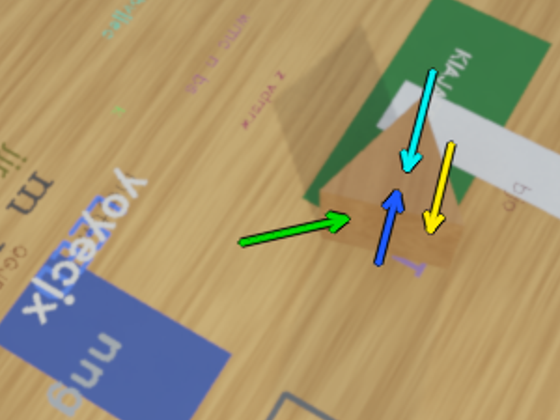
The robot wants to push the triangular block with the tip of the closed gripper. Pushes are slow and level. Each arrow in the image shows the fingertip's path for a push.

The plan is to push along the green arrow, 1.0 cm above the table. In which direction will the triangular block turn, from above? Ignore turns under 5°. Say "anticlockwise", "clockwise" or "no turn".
no turn
